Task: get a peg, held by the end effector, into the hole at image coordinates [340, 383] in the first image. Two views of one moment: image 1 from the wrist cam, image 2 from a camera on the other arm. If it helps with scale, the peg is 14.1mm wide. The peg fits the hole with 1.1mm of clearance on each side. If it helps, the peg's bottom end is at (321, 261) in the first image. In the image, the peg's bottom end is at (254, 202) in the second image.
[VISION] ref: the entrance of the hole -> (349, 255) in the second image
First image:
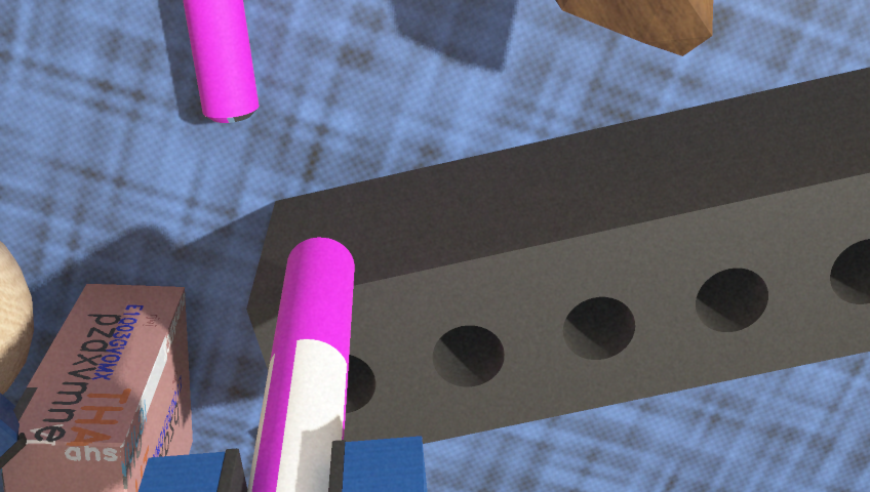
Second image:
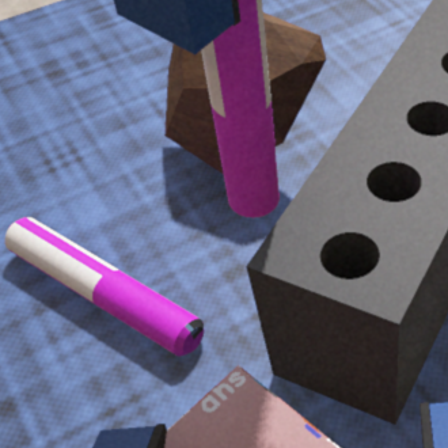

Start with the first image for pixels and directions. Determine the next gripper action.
Tilt the peg's back end 4° toward the camera, pivoting on its leading end. Shift the peg 7.0 mm right and 31.4 mm away from the camera. Then guide it straight in.
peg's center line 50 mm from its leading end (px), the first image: (303, 411)
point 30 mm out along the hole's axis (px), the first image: (332, 466)
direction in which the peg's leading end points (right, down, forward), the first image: [-0.04, -0.49, 0.87]
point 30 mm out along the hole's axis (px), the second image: (345, 178)
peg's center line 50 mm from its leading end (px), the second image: (235, 61)
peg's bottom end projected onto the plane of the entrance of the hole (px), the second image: (255, 207)
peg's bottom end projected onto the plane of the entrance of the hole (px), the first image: (321, 257)
